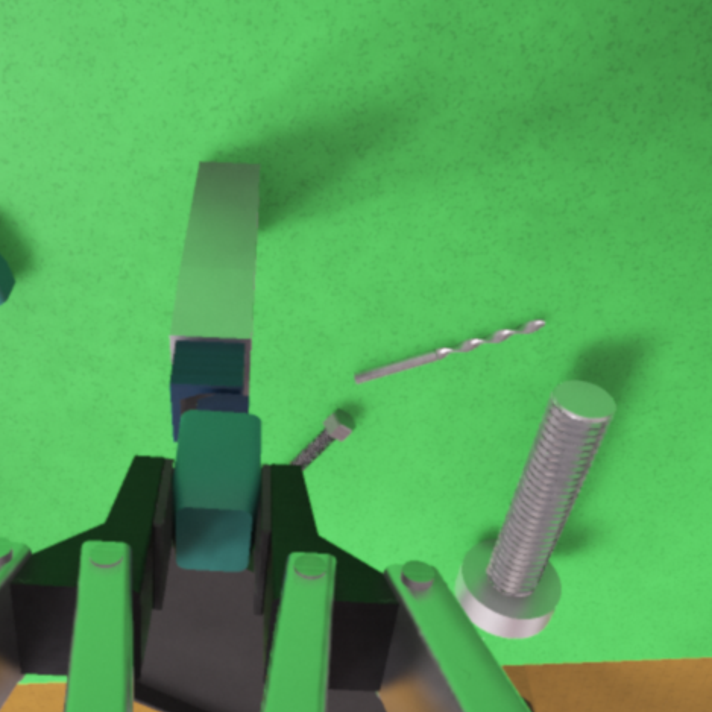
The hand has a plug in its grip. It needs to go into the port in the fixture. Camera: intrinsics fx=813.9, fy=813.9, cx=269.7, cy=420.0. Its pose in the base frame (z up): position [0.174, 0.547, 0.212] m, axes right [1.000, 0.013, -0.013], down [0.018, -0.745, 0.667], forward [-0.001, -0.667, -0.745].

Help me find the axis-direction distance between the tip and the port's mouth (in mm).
3.6 mm

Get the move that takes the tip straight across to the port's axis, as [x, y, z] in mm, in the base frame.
[-3.6, -3.6, -0.3]

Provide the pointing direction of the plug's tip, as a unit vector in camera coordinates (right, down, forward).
[0.01, -0.67, 0.74]

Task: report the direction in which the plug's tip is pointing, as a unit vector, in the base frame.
[0.00, 0.01, -1.00]

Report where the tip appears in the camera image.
[222, 418]

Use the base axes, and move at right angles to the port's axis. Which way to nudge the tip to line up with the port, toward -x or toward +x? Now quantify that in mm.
-x, 3.6 mm

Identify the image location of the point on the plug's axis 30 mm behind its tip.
[213, 538]

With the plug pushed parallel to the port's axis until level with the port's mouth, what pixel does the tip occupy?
[223, 404]

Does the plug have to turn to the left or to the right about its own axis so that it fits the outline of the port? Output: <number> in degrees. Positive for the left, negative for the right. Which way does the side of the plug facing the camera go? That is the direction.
+2

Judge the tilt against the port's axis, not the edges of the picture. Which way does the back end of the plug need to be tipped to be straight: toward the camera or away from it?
The back end needs to be tipped away from the camera.

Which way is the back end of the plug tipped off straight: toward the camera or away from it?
The back end is tipped toward the camera.

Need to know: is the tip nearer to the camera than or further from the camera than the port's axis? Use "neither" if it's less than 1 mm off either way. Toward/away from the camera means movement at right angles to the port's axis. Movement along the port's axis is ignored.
Nearer

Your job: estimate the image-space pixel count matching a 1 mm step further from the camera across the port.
3.4

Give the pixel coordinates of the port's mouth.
[206, 417]

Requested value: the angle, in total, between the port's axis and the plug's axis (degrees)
5 degrees
